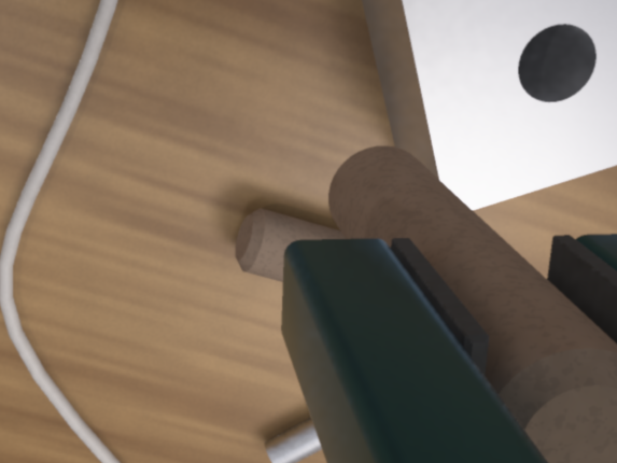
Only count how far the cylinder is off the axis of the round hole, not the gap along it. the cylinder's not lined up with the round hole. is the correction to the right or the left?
to the right
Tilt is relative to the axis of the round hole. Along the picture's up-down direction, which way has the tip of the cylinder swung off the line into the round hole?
Downward
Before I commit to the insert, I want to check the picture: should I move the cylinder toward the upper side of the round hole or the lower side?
Move it toward the upper side in the picture.
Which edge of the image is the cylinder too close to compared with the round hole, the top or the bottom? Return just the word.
bottom
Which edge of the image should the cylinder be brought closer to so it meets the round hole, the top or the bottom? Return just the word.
top
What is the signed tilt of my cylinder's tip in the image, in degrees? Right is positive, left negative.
2°
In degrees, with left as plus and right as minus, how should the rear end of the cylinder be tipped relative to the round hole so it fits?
-2°
